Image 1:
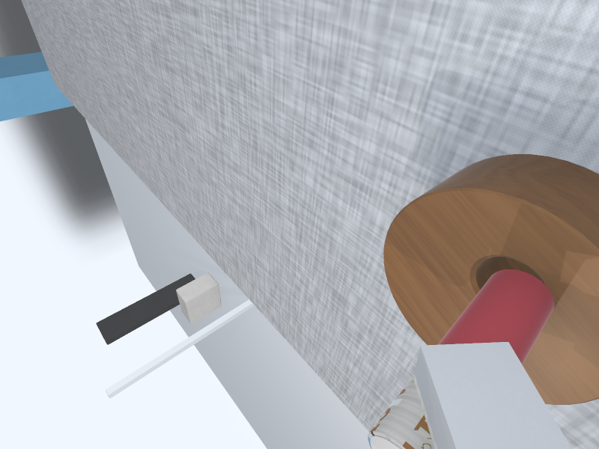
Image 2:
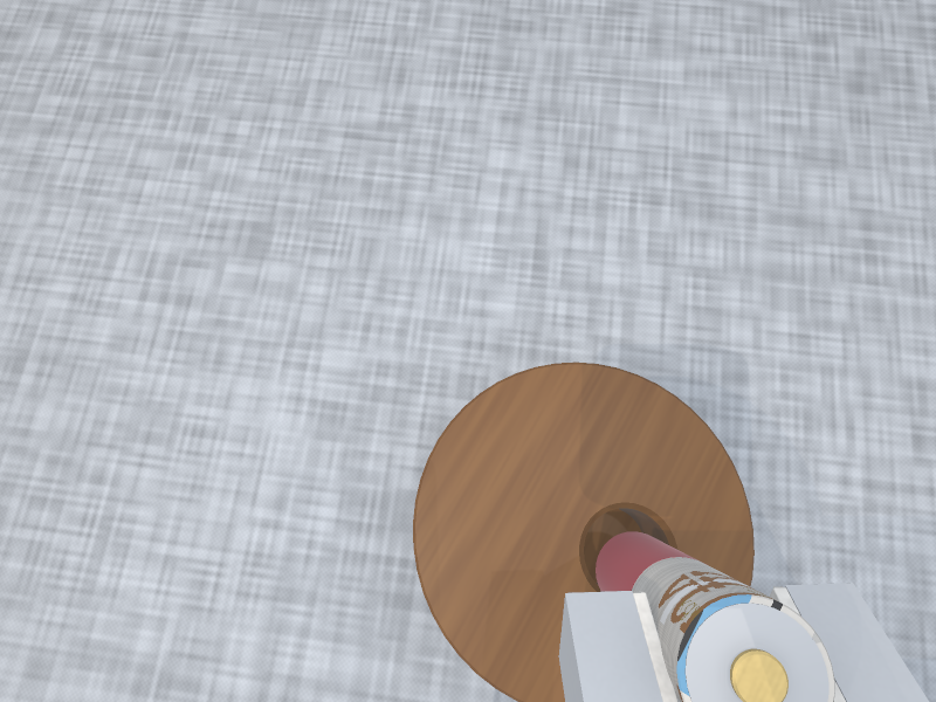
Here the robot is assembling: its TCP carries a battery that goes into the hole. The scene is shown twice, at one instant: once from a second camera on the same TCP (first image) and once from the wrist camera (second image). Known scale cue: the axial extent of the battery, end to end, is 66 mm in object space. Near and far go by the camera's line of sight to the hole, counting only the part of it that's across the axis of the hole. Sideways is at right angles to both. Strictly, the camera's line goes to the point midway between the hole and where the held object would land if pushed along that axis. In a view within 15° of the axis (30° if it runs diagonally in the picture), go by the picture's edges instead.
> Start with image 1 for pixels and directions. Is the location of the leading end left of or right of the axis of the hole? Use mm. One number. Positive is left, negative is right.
-3.8

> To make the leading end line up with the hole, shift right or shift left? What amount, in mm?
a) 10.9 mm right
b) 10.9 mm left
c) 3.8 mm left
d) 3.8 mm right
c

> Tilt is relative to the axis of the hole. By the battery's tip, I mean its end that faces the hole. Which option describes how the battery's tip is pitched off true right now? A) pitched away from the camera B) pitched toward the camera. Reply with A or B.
B

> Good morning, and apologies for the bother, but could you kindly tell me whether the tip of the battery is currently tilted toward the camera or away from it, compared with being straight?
Toward

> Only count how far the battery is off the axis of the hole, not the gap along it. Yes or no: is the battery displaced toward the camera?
Yes

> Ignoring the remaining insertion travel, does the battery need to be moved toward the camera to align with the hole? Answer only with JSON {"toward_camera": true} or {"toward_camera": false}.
{"toward_camera": false}

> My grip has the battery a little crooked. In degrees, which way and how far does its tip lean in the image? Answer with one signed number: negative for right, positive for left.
4°

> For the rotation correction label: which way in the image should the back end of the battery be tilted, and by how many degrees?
Left, 4°

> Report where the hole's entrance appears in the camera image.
(506, 287)

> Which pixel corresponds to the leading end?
(519, 293)

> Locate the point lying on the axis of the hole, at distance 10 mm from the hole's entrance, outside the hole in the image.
(491, 304)

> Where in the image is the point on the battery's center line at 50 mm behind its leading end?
(437, 416)

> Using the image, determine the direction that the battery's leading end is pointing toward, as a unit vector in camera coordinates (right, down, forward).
[0.71, -0.47, 0.53]

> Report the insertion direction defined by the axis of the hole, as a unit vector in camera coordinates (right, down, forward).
[0.75, -0.41, 0.52]

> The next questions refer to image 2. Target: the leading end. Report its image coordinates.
(634, 572)

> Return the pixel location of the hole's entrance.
(628, 553)

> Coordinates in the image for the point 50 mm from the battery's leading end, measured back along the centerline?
(711, 638)

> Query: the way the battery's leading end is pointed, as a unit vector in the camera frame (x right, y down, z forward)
[0.07, 0.20, 0.98]

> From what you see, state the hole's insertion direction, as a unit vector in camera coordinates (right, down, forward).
[0.02, 0.25, 0.97]

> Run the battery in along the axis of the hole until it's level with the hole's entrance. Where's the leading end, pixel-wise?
(634, 571)

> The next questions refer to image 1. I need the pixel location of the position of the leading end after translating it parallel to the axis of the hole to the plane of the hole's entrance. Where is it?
(520, 292)
